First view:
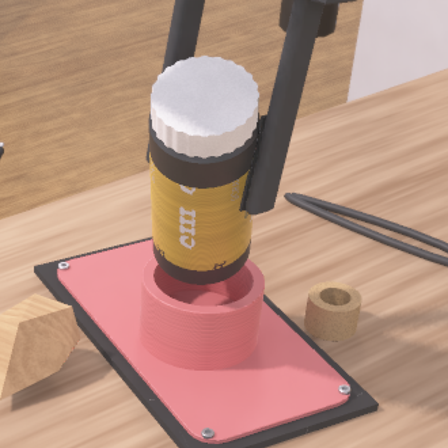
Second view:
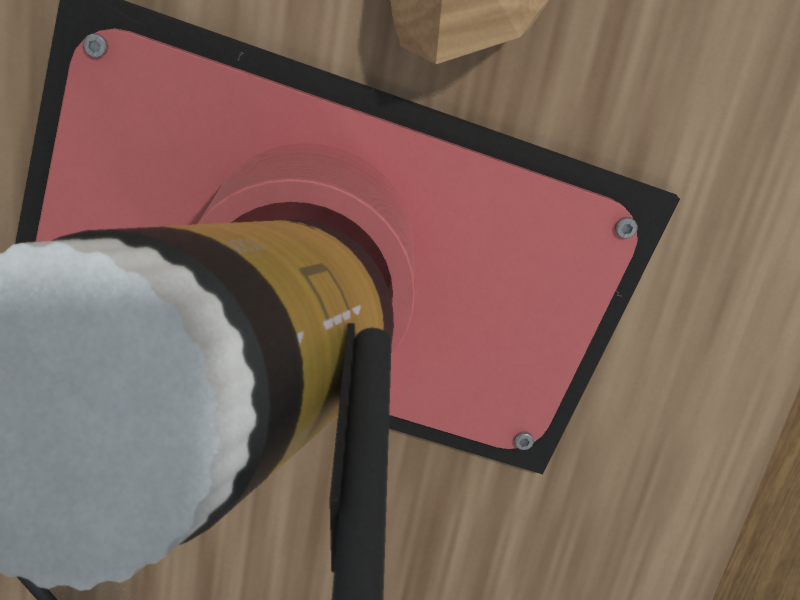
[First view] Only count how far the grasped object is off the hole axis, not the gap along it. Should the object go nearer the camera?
Yes
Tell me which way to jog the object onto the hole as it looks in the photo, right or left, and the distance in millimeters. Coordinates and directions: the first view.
Right, 2.2 millimeters
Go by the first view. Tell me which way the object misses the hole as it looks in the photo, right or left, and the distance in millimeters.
Left, 2.2 millimeters
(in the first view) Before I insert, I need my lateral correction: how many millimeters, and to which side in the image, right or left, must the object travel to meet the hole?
2.2 mm, right
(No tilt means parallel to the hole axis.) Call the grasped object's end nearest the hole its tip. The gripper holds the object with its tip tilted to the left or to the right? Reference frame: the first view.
The tip is tilted to the right.
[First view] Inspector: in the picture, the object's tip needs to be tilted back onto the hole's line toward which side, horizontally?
Left
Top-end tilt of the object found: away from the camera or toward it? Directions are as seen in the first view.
The top end is tilted 21.0° toward the camera.
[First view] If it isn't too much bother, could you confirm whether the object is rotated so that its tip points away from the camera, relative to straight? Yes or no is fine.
Yes
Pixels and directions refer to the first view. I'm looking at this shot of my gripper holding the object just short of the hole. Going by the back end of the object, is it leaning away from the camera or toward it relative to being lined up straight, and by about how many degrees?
Toward the camera, 21.0°
